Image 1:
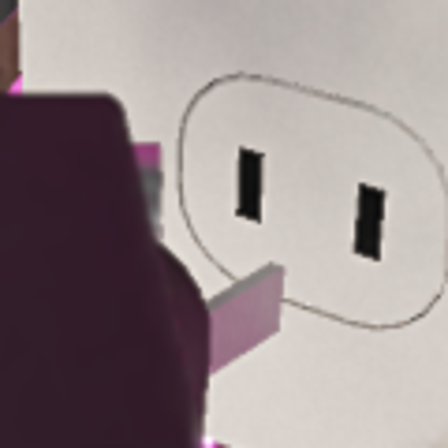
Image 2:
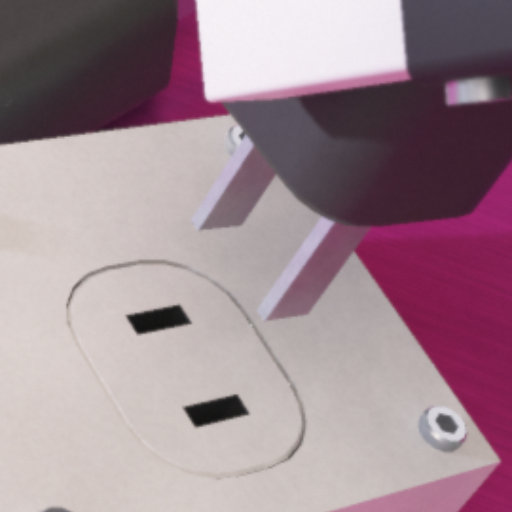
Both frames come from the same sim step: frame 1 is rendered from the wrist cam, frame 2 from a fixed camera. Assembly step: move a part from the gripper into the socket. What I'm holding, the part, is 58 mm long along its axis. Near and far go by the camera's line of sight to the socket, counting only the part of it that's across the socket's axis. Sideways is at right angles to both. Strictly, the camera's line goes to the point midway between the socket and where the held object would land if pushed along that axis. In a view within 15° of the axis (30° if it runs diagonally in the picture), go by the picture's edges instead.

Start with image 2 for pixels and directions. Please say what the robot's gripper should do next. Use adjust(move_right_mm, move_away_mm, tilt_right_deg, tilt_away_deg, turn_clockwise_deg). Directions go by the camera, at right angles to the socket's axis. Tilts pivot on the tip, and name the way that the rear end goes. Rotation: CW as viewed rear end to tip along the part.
adjust(0.1, -0.3, -1, -6, 1)
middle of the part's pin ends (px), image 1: (216, 273)
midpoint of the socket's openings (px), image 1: (308, 203)
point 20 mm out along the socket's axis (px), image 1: (191, 299)
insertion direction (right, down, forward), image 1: [0.62, -0.48, 0.61]
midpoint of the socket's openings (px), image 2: (187, 364)
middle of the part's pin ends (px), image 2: (247, 269)
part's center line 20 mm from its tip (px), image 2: (344, 127)
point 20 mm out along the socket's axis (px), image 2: (265, 243)
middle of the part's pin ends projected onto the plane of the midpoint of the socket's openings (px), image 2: (187, 362)
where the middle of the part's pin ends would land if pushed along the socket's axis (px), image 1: (306, 200)
